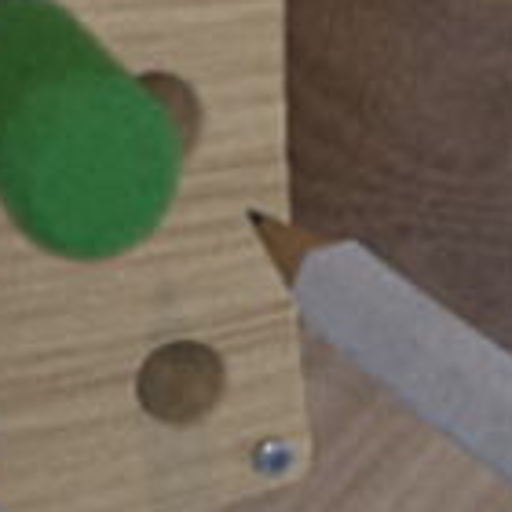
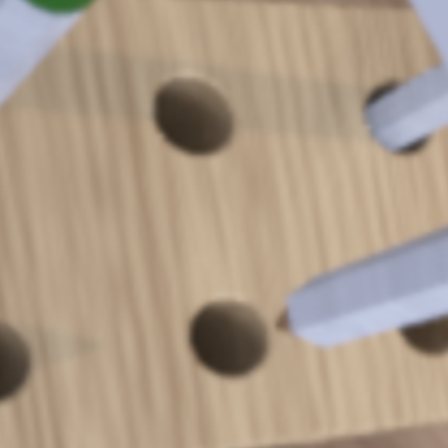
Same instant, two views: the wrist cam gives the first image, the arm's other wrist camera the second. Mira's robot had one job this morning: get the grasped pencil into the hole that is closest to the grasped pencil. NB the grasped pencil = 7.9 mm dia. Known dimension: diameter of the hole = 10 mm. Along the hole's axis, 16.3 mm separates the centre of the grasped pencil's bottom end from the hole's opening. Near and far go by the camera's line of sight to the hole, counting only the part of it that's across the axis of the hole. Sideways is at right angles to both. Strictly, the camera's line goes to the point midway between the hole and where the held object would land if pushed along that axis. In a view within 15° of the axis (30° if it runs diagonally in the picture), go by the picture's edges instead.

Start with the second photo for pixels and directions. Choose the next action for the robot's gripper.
It's lined up and straight, so slide it straight in.
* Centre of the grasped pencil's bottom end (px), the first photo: [250, 213]
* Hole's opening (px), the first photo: [155, 125]
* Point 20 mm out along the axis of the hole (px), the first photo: [266, 232]
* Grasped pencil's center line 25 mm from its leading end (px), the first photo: [447, 375]
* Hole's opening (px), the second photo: [230, 337]
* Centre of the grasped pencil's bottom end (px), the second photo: [278, 325]
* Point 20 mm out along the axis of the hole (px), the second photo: [292, 315]
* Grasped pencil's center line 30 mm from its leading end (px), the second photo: [391, 288]
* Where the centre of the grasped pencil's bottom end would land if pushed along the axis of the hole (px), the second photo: [229, 342]
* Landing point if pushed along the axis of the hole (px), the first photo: [162, 127]
